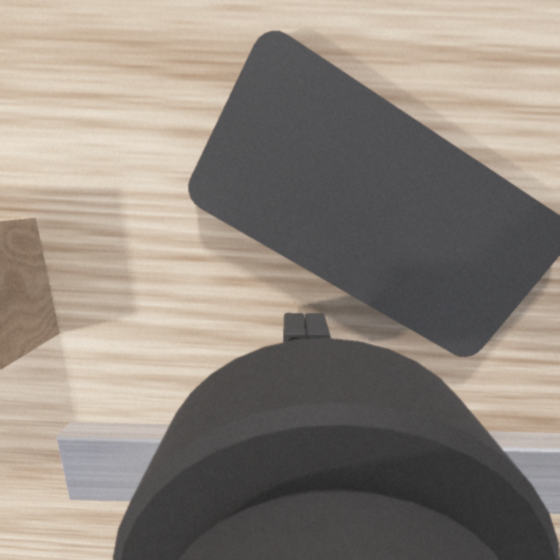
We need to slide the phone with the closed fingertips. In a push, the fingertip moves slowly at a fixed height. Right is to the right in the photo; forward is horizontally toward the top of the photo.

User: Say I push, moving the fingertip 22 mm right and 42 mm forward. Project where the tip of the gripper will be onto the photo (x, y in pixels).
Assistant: (356, 246)

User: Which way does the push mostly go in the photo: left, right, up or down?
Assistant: up

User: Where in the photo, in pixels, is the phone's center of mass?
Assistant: (377, 212)

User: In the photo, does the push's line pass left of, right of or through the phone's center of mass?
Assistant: Through it

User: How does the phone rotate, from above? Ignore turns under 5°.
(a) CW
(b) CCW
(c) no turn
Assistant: c
